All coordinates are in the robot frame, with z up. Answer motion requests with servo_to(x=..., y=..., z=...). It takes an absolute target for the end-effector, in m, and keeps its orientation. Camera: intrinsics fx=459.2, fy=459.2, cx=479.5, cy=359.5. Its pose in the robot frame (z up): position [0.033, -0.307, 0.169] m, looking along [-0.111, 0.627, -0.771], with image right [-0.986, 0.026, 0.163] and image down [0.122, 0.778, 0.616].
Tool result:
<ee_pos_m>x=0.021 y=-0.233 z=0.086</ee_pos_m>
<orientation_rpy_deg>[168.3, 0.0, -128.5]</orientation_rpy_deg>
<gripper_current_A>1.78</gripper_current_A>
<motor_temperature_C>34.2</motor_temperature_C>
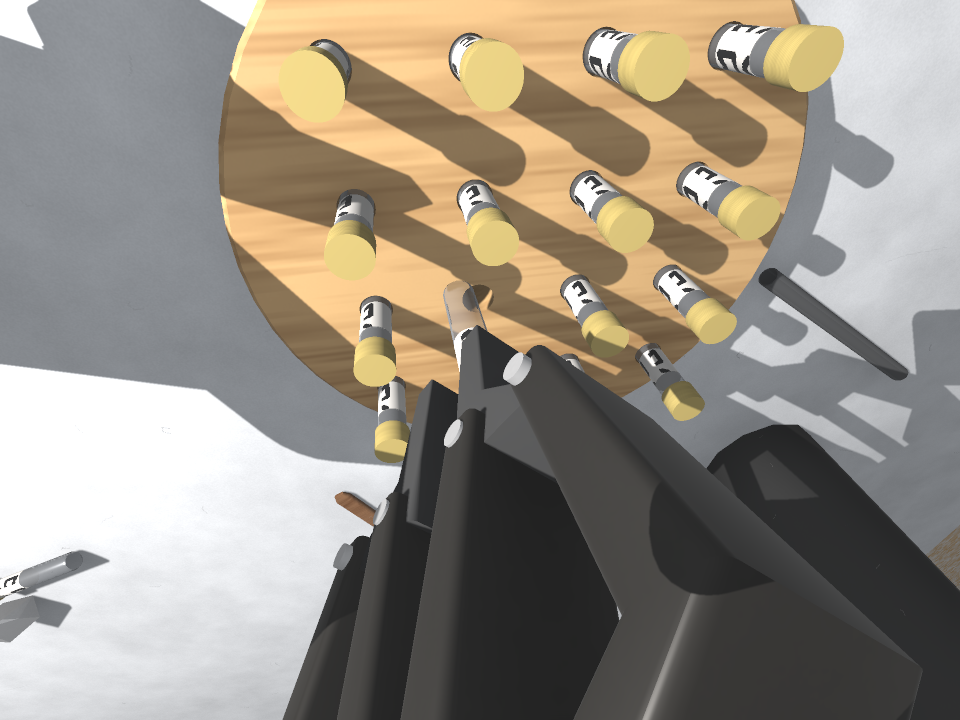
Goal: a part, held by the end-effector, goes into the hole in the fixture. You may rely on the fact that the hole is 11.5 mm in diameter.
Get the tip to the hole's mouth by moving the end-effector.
servo_to(x=0.013, y=-0.224, z=0.076)
